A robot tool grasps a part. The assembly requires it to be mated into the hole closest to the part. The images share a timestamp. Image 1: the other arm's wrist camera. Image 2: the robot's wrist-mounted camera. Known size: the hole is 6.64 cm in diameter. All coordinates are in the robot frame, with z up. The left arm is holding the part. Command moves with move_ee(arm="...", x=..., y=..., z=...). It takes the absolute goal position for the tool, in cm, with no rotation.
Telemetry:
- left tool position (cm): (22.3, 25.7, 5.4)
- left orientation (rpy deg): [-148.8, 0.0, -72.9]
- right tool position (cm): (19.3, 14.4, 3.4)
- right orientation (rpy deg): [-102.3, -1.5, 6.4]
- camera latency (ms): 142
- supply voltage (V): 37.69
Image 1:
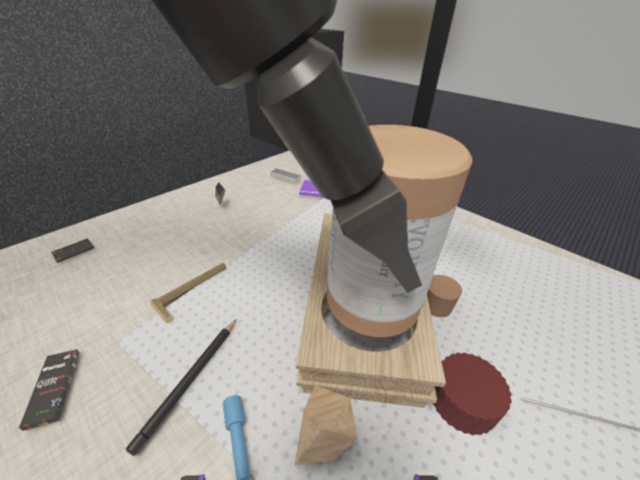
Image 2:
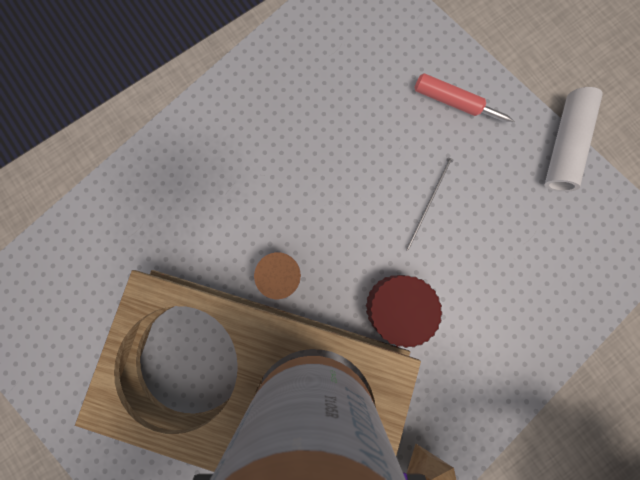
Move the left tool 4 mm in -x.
move_ee(arm="left", x=21.9, y=25.7, z=5.4)
